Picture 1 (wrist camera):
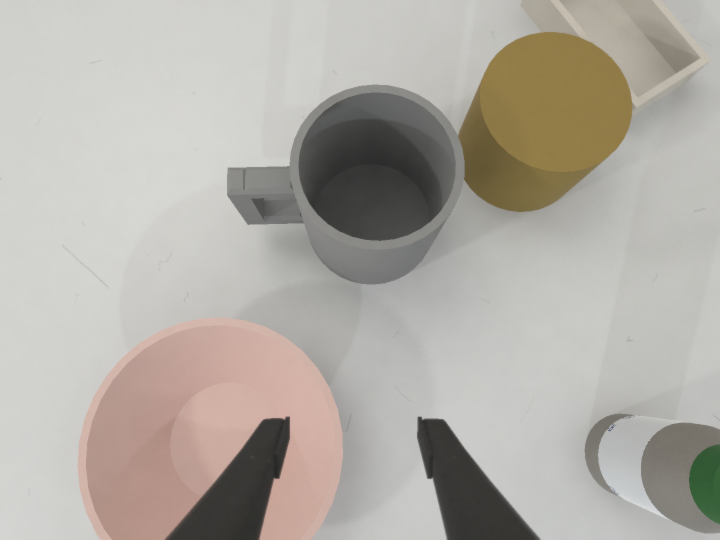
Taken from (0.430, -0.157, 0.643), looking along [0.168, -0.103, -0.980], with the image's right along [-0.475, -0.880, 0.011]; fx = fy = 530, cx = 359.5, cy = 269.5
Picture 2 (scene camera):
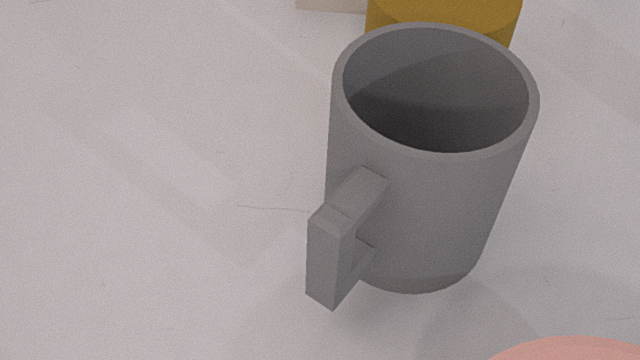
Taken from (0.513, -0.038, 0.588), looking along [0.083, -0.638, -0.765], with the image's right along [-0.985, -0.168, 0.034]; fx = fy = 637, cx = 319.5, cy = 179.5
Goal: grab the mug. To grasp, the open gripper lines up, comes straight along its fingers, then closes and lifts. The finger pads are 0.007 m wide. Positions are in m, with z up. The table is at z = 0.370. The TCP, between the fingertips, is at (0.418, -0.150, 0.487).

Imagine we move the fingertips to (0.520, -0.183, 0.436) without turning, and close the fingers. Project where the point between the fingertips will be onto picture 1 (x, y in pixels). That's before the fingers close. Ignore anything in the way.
(309, 152)

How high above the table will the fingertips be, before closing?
0.066 m

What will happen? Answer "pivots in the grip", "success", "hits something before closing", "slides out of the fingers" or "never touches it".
success

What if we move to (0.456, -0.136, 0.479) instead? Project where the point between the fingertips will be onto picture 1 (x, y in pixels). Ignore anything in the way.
(255, 334)

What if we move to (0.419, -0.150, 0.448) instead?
(351, 413)
